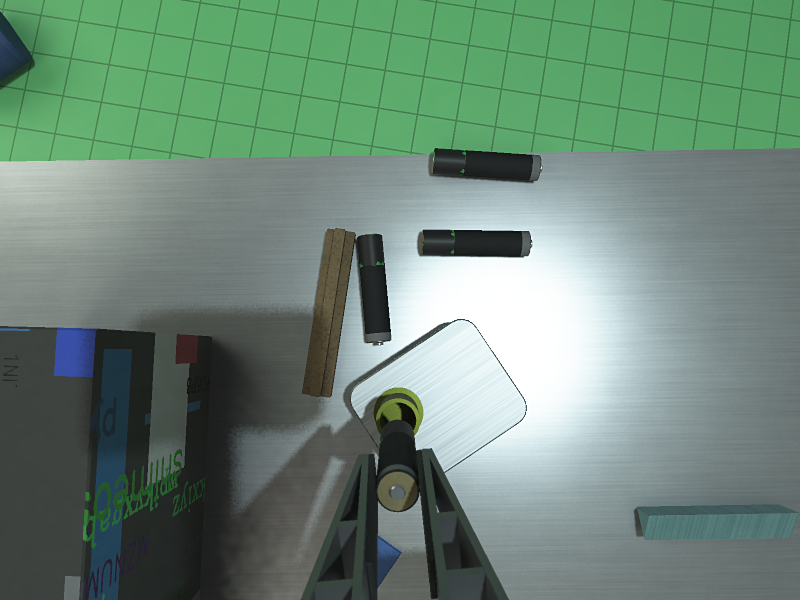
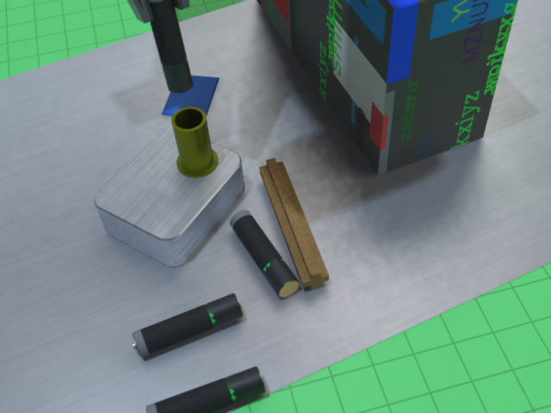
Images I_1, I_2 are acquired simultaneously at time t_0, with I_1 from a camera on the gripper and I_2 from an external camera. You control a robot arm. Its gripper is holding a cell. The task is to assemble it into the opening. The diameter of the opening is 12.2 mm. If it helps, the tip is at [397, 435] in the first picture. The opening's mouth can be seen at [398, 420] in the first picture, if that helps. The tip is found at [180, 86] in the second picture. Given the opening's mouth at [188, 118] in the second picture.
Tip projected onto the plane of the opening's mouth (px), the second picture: [186, 114]
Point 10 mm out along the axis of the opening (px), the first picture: [397, 424]
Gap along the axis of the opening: 15.9 mm
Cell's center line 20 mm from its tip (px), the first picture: [397, 457]
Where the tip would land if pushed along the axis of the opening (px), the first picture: [397, 429]
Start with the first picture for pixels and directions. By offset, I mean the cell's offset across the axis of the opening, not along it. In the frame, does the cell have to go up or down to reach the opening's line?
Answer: It has to go up in the frame.
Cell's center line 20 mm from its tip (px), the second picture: [169, 43]
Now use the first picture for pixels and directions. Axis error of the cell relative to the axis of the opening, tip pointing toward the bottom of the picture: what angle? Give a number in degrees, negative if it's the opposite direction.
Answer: -9
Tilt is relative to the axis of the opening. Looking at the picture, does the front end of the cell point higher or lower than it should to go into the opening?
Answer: higher
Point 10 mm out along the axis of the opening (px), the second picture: [185, 101]
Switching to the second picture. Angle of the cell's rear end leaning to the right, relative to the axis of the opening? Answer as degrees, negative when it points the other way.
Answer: -2
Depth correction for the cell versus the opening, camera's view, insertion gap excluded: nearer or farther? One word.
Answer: nearer
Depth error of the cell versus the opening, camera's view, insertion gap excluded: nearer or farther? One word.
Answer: farther
